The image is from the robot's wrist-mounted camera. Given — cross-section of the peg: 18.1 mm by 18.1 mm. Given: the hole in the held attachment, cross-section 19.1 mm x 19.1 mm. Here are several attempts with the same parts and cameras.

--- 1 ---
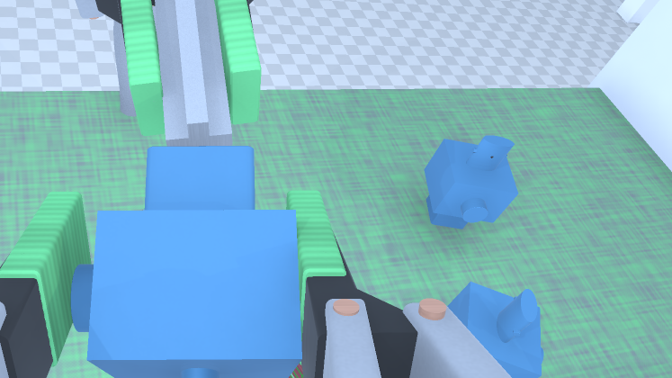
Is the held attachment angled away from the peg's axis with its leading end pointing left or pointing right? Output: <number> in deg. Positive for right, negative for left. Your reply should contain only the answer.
6
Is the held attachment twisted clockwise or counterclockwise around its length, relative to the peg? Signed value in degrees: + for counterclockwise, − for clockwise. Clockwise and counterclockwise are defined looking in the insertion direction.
0
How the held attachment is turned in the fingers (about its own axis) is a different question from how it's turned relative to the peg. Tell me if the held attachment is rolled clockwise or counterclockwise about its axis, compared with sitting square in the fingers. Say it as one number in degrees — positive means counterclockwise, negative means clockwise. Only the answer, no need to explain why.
0
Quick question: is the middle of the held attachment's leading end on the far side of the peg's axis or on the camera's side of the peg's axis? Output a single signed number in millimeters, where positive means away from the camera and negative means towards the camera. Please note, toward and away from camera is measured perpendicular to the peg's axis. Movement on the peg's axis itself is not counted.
-0.1
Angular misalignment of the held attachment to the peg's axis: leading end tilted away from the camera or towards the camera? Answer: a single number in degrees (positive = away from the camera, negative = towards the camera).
-5
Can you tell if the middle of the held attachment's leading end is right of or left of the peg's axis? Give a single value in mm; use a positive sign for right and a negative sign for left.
0.1
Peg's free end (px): [199, 142]
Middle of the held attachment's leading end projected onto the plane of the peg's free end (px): [199, 142]
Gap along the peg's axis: 8.7 mm

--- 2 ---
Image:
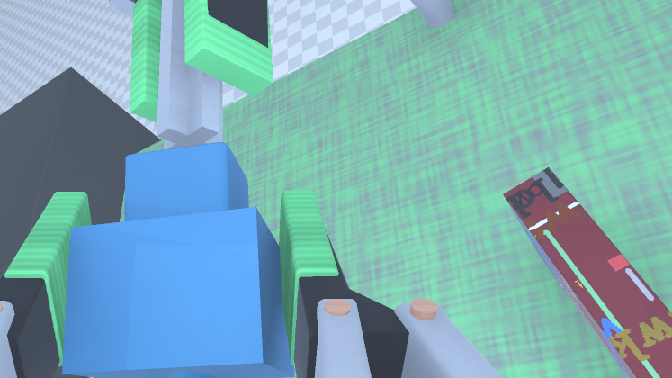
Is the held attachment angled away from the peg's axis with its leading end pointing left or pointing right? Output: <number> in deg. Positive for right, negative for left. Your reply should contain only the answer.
-2
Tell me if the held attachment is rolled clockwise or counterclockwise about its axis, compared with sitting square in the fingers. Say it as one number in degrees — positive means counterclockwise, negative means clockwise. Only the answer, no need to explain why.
13
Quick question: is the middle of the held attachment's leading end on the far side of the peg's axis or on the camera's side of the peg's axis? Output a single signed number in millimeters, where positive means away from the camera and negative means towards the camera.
-0.1
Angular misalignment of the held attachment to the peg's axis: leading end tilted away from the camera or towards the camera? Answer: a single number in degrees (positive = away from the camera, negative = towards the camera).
-3
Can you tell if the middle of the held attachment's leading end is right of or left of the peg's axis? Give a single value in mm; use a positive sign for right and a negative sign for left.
0.0
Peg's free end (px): [190, 143]
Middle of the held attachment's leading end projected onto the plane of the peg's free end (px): [190, 142]
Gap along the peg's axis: 7.9 mm

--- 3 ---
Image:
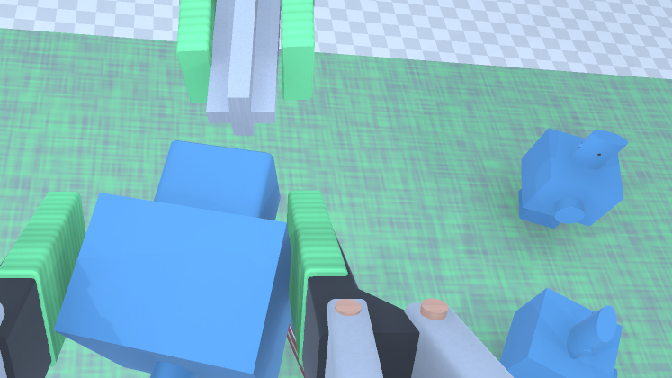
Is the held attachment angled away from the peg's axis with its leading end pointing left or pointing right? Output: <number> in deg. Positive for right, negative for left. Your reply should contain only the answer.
9
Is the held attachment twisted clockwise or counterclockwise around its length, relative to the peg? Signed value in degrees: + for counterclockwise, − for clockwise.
3
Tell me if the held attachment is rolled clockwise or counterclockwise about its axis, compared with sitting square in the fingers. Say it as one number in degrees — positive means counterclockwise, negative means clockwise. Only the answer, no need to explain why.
9
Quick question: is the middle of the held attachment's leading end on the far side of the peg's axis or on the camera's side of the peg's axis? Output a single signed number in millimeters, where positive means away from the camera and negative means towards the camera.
5.9
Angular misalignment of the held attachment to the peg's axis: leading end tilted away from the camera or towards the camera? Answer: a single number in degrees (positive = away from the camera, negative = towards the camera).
-2
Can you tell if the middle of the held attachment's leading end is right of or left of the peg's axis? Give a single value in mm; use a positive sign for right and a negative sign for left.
-2.2
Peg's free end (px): [241, 117]
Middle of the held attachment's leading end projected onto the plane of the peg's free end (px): [232, 128]
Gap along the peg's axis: 13.1 mm

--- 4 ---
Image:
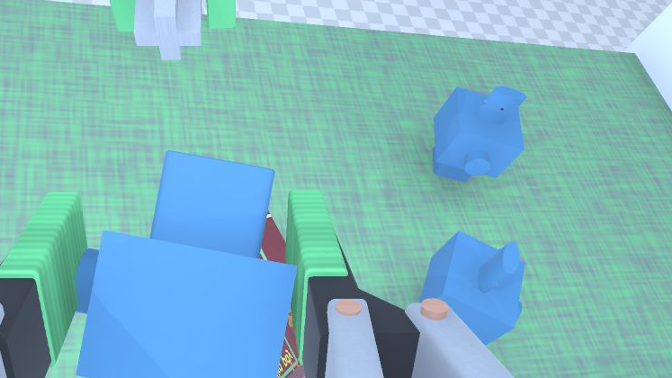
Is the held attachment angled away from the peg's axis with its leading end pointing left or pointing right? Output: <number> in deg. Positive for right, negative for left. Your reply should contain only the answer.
10
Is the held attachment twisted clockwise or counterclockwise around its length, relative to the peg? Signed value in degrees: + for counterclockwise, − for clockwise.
0
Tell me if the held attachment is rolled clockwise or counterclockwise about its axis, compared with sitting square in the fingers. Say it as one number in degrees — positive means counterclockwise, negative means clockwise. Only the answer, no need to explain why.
2
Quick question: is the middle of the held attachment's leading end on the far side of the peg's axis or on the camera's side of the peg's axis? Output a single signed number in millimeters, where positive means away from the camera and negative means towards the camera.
1.7
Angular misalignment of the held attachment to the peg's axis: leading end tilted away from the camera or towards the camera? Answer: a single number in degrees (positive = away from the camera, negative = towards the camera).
-19
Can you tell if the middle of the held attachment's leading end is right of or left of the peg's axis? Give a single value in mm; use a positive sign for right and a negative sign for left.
15.1
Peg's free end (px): [168, 39]
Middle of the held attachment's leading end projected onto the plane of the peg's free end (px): [222, 45]
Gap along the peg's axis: 38.0 mm

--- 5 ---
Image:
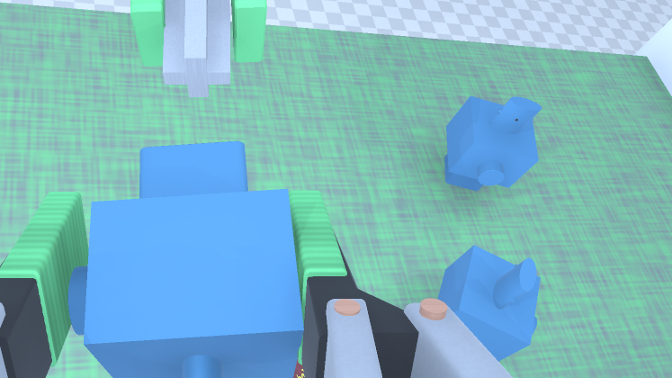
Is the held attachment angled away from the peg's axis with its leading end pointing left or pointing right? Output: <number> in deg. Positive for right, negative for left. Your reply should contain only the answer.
-2
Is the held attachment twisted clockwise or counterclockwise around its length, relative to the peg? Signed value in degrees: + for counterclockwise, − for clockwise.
2
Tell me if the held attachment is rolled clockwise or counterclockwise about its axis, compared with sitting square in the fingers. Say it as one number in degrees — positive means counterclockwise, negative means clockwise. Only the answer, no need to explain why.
2
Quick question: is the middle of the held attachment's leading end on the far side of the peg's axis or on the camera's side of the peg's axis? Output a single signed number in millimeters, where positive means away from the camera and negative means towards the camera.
8.7
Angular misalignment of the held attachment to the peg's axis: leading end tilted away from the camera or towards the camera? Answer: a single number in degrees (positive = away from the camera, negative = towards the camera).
8
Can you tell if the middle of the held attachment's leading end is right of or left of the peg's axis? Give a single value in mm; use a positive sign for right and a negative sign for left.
0.2
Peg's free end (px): [197, 78]
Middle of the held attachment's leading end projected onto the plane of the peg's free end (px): [197, 96]
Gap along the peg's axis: 23.9 mm

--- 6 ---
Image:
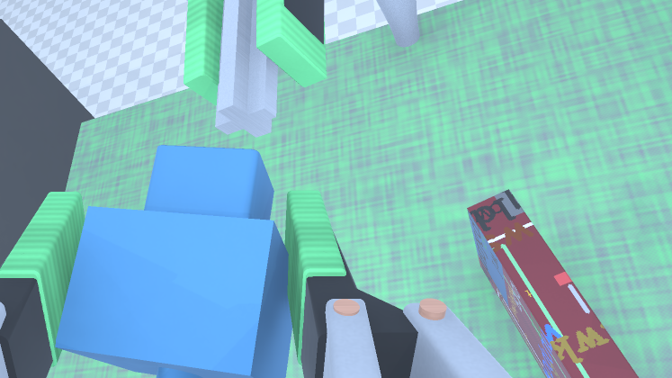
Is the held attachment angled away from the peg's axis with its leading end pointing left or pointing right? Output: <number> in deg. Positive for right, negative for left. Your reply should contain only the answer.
6
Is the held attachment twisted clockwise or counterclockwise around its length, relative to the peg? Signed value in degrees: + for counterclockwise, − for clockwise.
-27
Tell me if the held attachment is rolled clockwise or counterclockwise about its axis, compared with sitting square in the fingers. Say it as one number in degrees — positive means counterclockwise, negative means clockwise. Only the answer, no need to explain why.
13
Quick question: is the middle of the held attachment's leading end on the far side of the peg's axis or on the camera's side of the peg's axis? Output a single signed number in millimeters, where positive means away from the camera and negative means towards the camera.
-7.2
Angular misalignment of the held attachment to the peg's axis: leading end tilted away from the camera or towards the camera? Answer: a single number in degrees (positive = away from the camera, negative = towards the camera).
-2
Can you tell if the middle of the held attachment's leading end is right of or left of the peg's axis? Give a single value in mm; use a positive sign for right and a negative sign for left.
-6.5
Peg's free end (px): [245, 122]
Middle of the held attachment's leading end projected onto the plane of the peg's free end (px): [222, 107]
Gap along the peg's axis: 19.0 mm

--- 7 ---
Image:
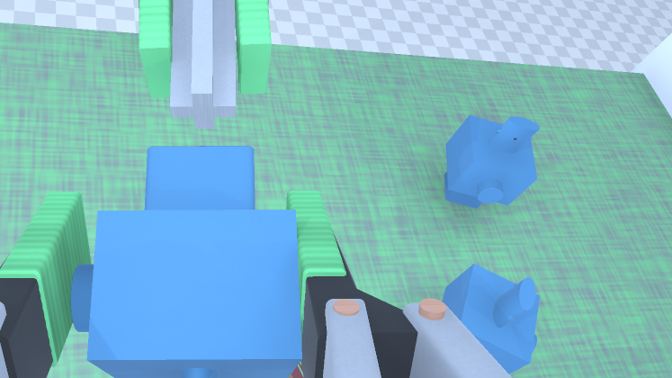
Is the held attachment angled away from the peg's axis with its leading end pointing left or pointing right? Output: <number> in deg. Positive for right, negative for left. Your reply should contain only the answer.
0
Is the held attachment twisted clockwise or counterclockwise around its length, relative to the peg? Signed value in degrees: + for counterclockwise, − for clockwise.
0
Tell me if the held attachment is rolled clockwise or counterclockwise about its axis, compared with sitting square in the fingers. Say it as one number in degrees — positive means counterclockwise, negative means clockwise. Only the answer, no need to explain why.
0
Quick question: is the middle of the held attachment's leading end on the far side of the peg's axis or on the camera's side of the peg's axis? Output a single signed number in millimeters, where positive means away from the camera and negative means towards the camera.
0.0
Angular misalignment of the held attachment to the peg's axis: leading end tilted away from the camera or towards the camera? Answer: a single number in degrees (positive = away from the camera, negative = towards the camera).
0
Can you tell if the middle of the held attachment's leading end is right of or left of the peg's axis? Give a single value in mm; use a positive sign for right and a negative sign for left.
0.0
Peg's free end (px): [203, 112]
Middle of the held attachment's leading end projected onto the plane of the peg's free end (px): [203, 112]
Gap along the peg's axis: 17.8 mm

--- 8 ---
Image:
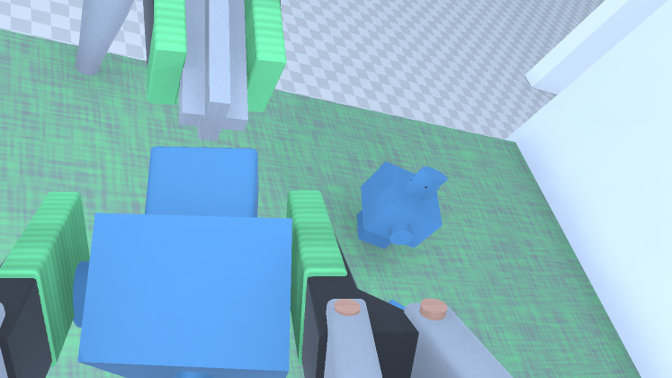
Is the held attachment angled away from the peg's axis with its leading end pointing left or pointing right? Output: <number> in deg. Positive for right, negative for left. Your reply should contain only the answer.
4
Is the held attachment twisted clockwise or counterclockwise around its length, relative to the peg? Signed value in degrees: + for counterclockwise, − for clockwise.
16
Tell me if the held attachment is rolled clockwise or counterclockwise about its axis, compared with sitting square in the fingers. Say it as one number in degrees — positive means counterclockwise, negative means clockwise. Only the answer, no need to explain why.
3
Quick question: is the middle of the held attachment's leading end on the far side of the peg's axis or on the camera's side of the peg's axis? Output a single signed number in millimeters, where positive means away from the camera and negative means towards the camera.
2.1
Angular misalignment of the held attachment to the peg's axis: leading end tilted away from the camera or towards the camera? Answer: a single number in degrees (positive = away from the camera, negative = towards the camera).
-6
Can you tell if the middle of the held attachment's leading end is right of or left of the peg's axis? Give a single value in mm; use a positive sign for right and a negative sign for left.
-1.5
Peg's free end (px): [213, 122]
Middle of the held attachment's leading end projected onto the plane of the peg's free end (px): [208, 126]
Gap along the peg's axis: 13.3 mm
